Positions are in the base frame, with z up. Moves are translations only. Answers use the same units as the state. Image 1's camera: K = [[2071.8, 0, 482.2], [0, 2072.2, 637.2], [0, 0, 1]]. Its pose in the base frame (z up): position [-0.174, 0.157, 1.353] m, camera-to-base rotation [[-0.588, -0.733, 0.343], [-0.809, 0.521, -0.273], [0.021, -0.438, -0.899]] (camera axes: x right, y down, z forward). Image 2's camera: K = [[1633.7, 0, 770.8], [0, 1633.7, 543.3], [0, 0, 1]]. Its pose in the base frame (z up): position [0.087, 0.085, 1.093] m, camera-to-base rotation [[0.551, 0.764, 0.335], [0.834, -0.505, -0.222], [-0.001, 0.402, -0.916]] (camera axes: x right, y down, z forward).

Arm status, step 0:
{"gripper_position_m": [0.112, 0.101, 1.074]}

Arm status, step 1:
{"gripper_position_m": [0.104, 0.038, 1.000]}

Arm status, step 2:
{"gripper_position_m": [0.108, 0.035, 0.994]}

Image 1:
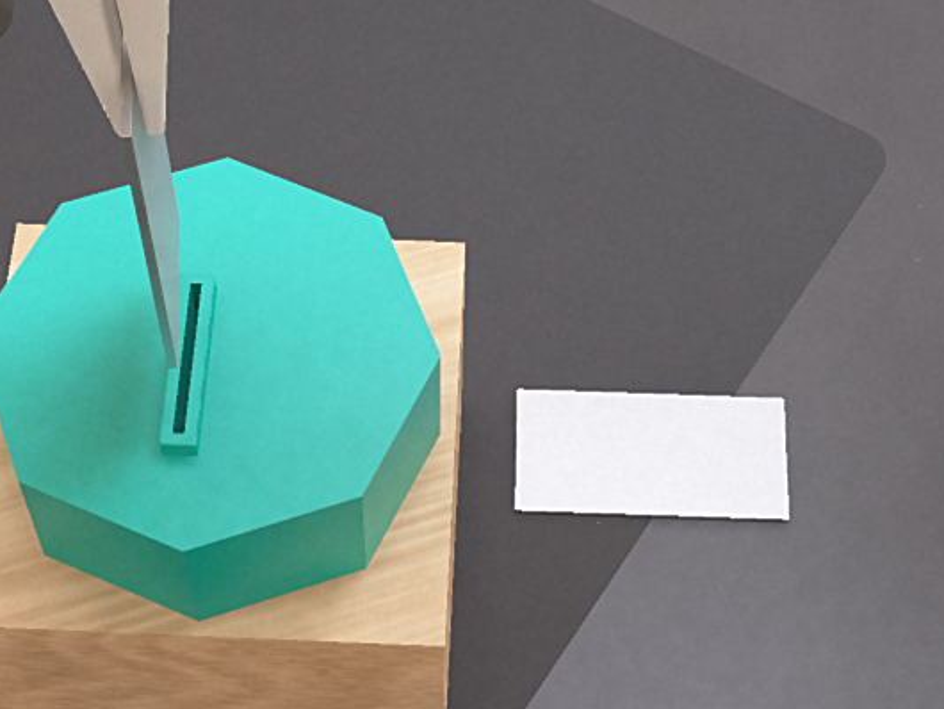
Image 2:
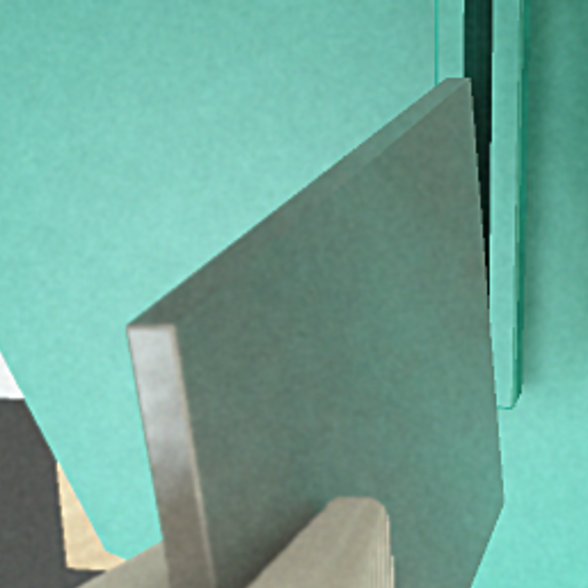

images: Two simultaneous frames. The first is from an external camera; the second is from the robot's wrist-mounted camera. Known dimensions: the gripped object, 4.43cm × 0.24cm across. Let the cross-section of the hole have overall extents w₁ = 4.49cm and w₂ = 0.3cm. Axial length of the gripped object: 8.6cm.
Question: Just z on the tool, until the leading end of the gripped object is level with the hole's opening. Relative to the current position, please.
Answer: [0.000, 0.000, -0.015]

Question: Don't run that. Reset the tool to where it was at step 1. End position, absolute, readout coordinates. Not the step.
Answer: [0.104, 0.038, 1.000]

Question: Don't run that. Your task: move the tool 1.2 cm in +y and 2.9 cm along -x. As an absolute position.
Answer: [0.079, 0.047, 0.994]
